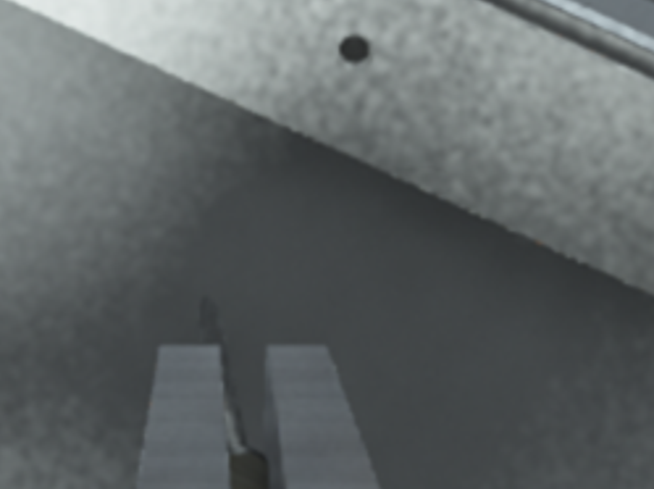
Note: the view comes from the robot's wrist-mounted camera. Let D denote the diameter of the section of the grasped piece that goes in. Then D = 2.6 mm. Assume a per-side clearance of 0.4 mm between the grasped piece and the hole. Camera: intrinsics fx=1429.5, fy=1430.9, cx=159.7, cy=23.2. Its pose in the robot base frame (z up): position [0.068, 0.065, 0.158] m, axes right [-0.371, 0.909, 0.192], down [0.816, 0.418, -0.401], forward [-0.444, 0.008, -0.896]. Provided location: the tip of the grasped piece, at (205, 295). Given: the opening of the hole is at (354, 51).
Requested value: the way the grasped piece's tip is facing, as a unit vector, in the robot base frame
[-0.65, -0.18, -0.73]
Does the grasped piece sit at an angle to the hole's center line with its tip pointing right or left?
Left
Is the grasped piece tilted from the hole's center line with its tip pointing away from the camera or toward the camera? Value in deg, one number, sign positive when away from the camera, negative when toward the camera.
2
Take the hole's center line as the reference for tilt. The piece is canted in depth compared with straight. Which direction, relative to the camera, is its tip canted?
Away from the camera
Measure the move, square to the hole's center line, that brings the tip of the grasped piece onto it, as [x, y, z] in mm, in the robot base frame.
[-21.2, 3.3, 22.8]
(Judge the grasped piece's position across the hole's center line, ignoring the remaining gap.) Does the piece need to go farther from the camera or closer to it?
Closer to the camera, by 28.7 mm.
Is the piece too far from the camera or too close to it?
Too far from the camera, by 28.7 mm.
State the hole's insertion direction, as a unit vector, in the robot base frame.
[-0.73, 0.00, -0.68]
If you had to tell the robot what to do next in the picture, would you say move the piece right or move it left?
I'd say move it right.
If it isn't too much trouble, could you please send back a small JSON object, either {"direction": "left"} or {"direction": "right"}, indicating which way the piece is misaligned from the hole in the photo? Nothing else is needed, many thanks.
{"direction": "left"}
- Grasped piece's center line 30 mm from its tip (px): (235, 454)
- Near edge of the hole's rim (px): (356, 37)
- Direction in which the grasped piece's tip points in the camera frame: [-0.06, -0.31, 0.95]
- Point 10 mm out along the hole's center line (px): (352, 84)
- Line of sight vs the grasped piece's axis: 30°
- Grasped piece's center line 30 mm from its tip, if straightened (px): (169, 456)
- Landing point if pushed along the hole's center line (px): (212, 260)
